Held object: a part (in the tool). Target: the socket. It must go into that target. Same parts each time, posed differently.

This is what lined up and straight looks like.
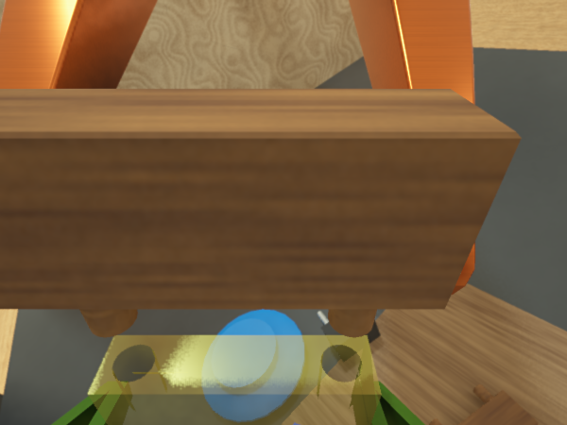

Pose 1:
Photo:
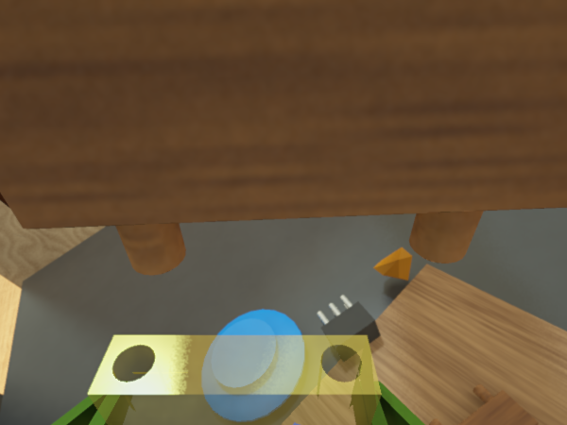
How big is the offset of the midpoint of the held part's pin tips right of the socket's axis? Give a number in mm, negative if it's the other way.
9.6
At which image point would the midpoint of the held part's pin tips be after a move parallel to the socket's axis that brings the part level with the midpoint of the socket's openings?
(292, 360)
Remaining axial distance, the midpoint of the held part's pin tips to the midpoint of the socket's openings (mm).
24.9 mm

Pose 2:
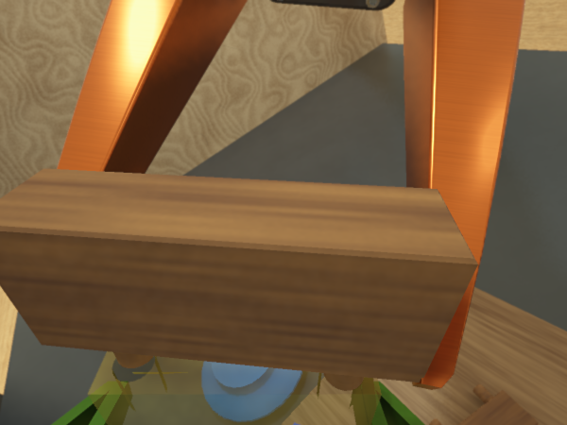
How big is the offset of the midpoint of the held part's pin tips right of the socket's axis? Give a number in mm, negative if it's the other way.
0.0
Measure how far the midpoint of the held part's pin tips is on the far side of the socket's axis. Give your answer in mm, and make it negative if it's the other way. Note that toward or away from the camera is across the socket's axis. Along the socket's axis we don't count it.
-0.1
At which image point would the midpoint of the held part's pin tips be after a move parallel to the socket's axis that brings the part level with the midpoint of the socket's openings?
(237, 362)
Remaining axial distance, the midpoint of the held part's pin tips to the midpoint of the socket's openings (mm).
0.2 mm

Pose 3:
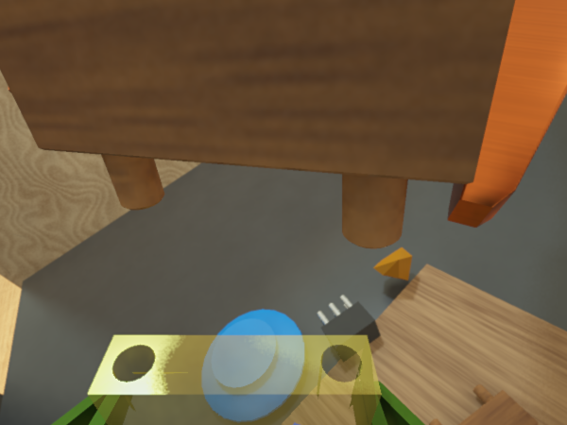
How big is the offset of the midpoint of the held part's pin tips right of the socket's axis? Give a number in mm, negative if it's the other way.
2.7
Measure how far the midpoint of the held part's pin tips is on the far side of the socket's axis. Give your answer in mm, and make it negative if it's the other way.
5.7
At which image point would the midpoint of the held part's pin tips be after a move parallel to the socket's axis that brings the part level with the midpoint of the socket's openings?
(250, 332)
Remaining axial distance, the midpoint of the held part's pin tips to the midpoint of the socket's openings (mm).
27.0 mm

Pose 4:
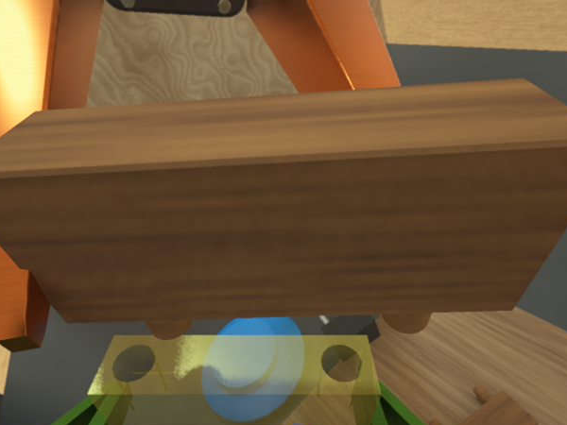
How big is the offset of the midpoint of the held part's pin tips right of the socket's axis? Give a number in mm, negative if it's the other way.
8.3
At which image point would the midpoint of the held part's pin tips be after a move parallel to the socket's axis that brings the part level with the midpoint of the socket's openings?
(285, 358)
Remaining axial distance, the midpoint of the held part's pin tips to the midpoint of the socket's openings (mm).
10.9 mm

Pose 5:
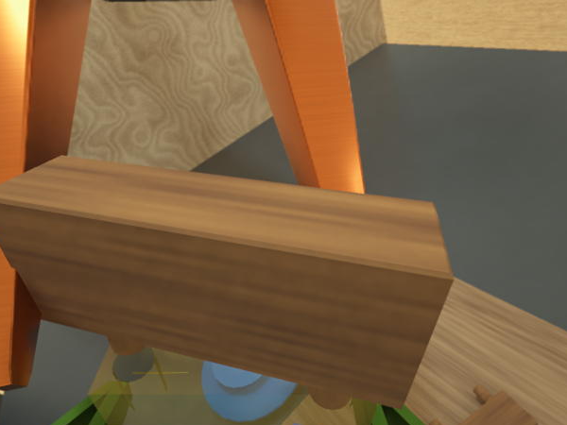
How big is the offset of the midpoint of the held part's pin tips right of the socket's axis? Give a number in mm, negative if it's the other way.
-2.3
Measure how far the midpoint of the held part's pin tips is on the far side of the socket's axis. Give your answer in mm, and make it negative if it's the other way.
-0.1
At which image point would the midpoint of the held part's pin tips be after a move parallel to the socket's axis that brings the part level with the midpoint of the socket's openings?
(224, 365)
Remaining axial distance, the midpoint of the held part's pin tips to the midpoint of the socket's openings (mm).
0.3 mm

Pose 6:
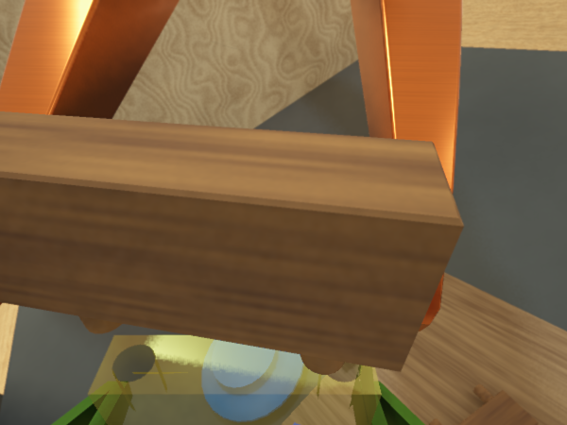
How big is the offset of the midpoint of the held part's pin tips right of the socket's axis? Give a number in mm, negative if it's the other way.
-3.8
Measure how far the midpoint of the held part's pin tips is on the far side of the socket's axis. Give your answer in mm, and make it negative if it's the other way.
1.1
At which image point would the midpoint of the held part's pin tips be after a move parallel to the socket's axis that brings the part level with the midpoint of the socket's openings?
(215, 362)
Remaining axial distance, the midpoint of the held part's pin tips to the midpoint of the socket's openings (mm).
7.6 mm

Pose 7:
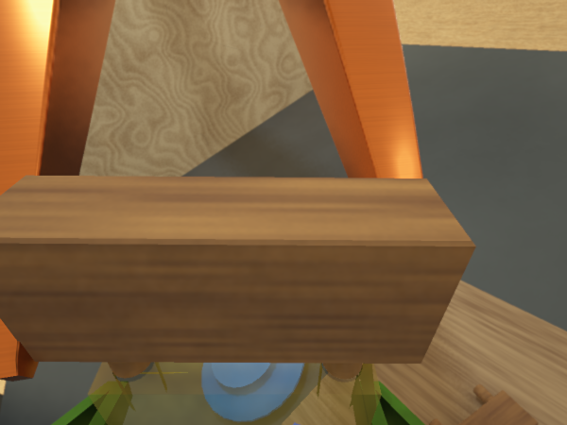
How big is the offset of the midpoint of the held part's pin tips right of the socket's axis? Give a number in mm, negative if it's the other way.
0.0
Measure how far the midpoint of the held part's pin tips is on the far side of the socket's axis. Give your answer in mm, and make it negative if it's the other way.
0.0
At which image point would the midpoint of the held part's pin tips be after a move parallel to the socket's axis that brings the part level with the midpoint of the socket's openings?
(237, 362)
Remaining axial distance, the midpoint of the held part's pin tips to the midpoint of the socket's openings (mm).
0.3 mm
